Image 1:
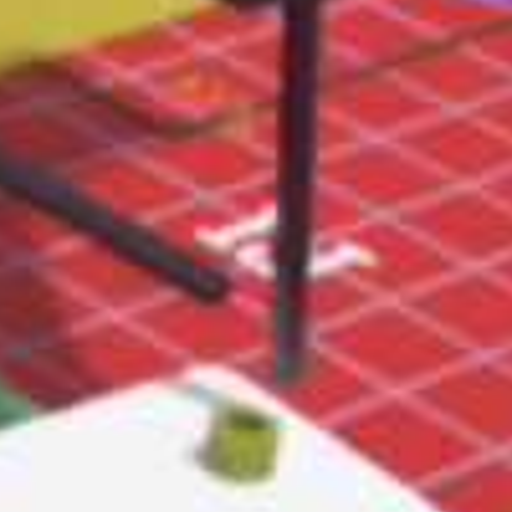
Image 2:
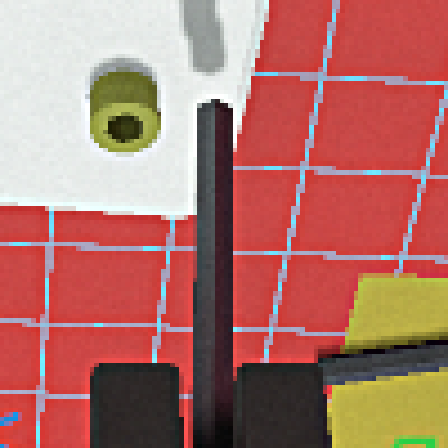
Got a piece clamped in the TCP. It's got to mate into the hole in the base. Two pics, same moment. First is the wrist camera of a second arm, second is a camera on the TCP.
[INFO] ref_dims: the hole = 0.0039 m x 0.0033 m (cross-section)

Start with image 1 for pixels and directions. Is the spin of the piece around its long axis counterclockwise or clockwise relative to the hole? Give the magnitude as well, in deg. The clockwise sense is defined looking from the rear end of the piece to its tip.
Can't tell exactly from this view: probably between 3° counterclockwise and 32° counterclockwise. I'd look again from closer, or from another side.
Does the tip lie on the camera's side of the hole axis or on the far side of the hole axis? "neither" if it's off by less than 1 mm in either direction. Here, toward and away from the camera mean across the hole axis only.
Far side
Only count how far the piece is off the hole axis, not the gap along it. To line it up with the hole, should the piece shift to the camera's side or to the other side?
the camera's side
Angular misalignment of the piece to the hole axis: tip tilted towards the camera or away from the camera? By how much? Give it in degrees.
Towards, 1°
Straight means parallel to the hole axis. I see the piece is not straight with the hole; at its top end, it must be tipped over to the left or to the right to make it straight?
It must be tipped to the right.
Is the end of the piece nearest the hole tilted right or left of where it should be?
right
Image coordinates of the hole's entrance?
(245, 423)
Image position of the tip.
(286, 380)
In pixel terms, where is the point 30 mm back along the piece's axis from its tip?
(300, 61)
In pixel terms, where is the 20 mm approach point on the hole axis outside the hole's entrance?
(282, 216)
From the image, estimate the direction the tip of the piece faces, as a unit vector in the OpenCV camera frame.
[0.06, 0.81, 0.59]
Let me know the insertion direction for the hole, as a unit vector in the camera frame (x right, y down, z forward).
[-0.06, 0.79, 0.62]
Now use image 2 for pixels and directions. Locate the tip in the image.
(214, 112)
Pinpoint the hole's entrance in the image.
(125, 128)
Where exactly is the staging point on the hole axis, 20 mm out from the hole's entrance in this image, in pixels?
(130, 291)
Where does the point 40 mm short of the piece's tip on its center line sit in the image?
(211, 433)
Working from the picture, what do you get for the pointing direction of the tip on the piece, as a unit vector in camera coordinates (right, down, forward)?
[0.07, -0.70, 0.71]
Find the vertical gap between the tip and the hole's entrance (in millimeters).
0 mm
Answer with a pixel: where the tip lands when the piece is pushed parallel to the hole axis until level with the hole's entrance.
(214, 109)
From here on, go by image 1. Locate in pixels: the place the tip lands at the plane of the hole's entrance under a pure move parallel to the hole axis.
(285, 384)
